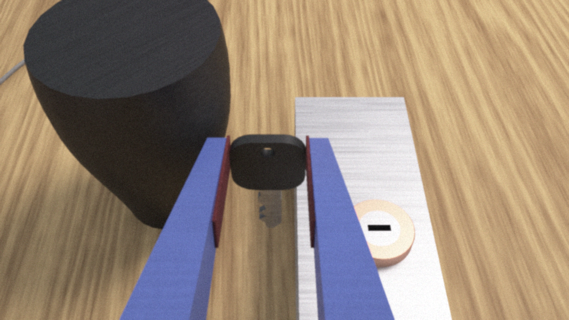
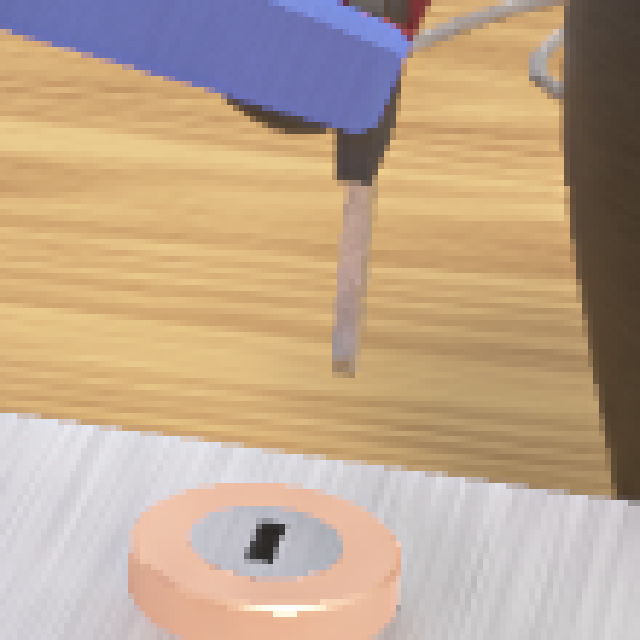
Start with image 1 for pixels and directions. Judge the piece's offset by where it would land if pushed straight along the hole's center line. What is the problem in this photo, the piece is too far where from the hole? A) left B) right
A
